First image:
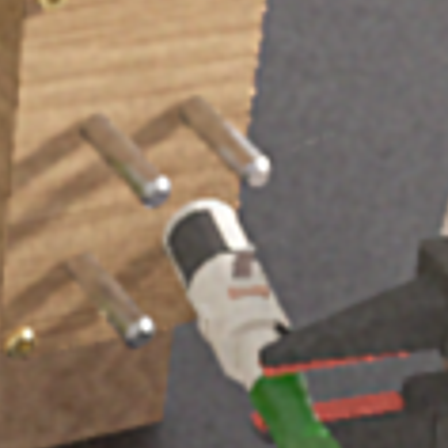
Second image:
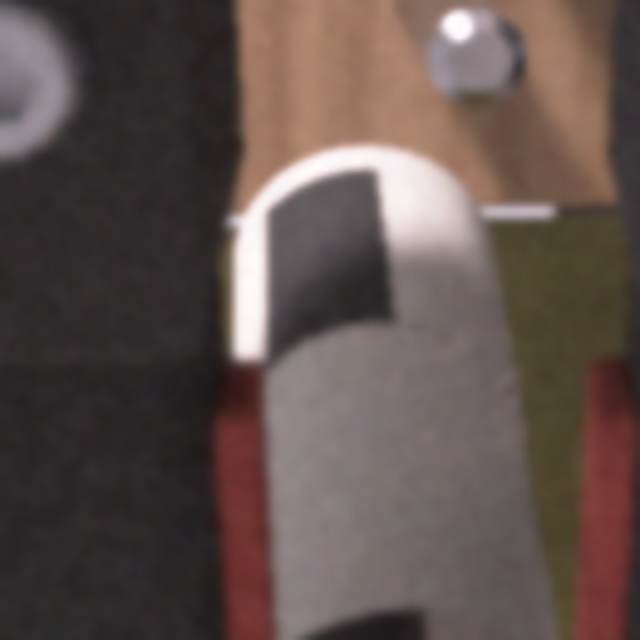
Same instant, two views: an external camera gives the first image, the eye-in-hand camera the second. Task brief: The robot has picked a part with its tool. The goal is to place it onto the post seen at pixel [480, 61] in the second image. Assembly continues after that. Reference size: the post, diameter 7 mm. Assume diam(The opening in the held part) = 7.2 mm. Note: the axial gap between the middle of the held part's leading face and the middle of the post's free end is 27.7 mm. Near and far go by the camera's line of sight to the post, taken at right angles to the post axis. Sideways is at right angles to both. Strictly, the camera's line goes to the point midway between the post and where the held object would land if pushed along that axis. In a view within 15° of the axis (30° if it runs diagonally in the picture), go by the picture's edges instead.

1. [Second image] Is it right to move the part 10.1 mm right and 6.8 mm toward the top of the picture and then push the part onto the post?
No. Tilt the part's tail end 14.0° toward the top of the picture, pivoting on its leading end. Then make that move, and push it straight on.
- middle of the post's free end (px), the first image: (159, 197)
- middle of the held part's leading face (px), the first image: (200, 232)
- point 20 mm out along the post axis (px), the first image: (205, 248)
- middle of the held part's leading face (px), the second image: (364, 257)
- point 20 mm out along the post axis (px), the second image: (521, 115)
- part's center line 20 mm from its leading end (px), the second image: (380, 451)
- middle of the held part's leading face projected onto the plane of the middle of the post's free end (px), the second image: (336, 157)
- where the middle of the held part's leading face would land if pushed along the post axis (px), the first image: (134, 160)
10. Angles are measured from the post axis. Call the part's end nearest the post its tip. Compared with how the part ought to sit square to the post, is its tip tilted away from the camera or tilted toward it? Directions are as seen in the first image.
Away from the camera
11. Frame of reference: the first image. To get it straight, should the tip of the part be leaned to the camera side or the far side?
Lean it 10.5° to the camera side.
